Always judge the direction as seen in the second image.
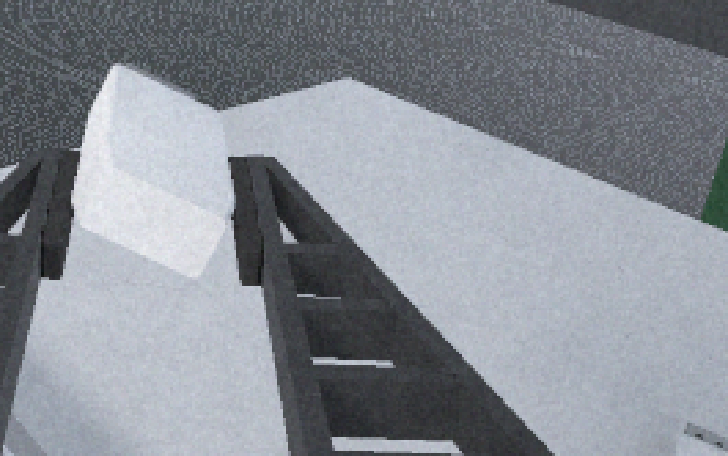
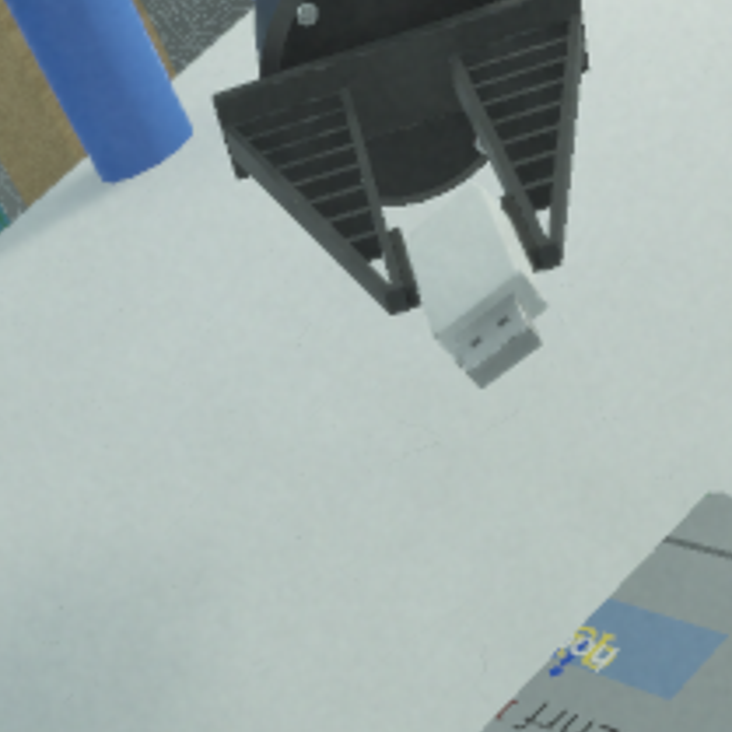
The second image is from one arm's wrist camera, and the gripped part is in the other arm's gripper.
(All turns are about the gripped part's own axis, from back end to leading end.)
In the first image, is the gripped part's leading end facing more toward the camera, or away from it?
Away
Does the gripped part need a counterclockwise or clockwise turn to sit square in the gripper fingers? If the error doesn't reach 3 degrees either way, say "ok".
Clockwise
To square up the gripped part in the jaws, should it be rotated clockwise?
Yes
